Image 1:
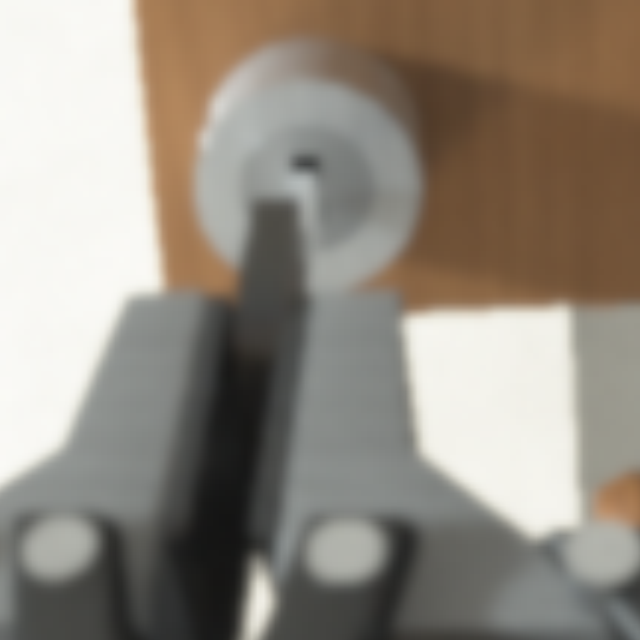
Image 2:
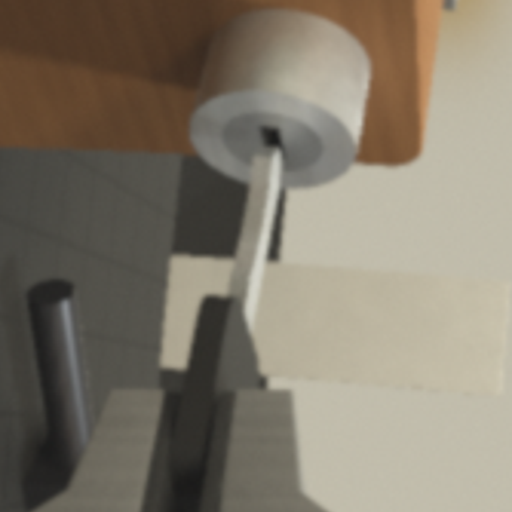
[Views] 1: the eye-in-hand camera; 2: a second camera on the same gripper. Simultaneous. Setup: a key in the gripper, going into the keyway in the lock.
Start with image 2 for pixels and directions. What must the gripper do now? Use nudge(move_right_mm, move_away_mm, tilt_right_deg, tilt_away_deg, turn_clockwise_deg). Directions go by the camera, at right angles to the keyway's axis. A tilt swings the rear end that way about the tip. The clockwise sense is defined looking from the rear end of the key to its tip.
nudge(0.0, 0.1, 0, 0, 0)
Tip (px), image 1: (306, 196)
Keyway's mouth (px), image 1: (306, 189)
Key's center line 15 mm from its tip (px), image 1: (296, 263)
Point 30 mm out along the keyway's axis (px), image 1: (286, 335)
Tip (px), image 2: (270, 151)
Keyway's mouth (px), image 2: (272, 142)
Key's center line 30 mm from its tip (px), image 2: (227, 373)
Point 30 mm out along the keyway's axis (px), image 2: (229, 362)
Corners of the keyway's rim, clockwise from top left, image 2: (258, 125), (279, 126), (285, 158), (265, 157)
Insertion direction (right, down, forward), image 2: [0.10, -0.93, 0.37]
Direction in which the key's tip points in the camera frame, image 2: [0.10, -0.93, 0.37]
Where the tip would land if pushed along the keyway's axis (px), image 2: (272, 142)
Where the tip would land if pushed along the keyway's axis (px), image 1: (306, 190)
